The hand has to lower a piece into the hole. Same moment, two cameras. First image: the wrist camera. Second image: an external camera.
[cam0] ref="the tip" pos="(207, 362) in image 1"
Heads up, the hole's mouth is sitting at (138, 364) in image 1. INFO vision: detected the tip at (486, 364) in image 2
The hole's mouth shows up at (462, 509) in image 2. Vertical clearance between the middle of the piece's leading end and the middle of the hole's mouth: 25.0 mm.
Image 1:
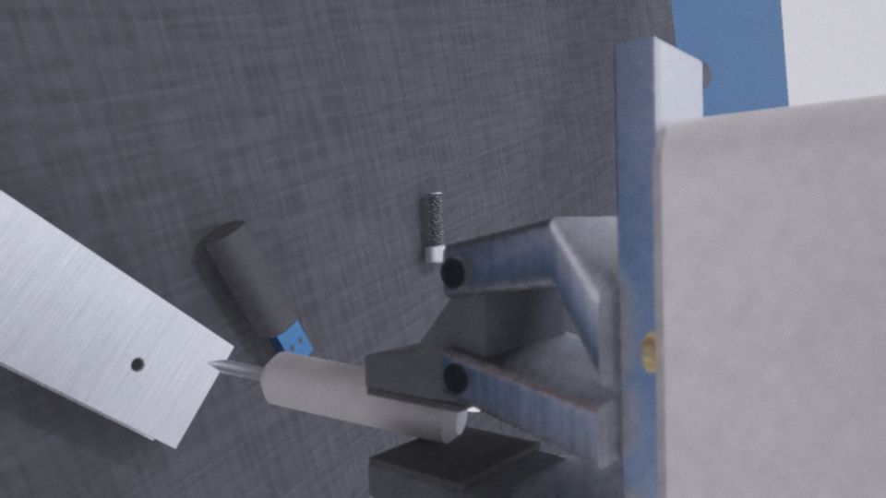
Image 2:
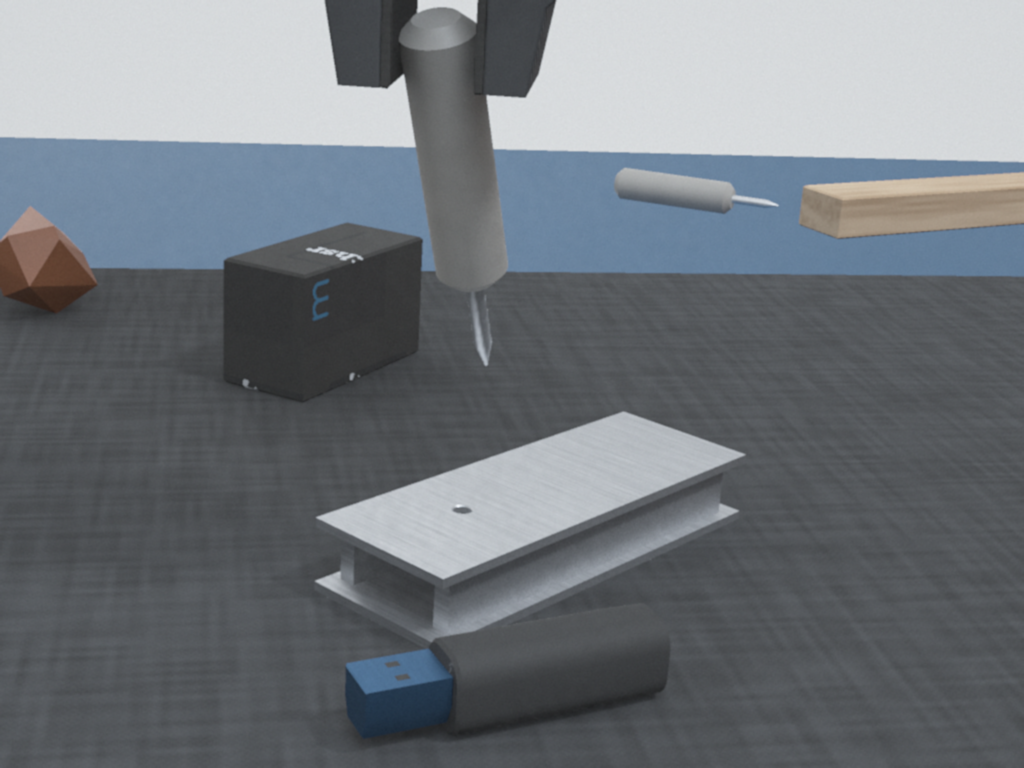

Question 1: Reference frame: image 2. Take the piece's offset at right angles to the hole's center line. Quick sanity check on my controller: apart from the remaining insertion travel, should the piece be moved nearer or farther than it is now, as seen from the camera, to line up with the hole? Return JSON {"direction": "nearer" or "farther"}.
{"direction": "farther"}
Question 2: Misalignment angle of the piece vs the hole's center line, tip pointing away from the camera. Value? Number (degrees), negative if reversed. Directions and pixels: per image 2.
19
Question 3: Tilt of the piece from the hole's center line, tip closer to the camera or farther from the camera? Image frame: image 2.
farther
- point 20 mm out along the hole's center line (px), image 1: (183, 375)
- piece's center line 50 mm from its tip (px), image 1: (432, 410)
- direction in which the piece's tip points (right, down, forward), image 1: [-0.93, -0.11, 0.34]
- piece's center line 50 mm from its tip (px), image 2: (441, 59)
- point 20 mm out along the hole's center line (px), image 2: (468, 388)
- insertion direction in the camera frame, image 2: [-0.06, 0.94, 0.33]
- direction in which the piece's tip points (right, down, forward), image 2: [0.10, 0.79, 0.61]
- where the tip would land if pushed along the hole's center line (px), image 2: (477, 517)
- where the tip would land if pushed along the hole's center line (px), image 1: (148, 351)
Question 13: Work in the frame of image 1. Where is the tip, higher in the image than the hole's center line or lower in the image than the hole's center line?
higher
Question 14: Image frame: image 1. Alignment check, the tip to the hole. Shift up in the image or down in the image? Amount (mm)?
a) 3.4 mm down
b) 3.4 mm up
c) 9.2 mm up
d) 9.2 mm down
a
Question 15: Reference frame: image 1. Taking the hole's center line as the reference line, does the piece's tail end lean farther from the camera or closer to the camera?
farther
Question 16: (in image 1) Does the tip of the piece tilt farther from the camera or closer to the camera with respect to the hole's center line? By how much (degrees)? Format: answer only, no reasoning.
closer, 21°
